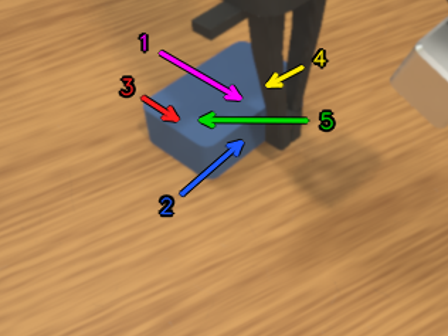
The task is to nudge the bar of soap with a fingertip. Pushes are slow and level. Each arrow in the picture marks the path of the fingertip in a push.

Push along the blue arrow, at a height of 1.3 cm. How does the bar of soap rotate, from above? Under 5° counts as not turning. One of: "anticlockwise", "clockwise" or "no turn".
anticlockwise
